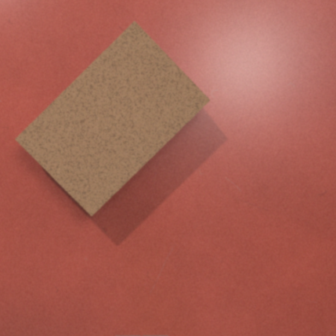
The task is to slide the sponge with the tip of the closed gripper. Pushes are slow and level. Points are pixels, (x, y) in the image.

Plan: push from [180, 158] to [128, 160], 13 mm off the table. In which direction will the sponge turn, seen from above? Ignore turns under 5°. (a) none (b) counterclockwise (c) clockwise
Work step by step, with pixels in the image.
In the image, it goes mostly left.
The center of mass is at [113, 122].
The push's line passes below the center of mass.
Pushing left, below the center of mass, turns it clockwise.
Answer: c
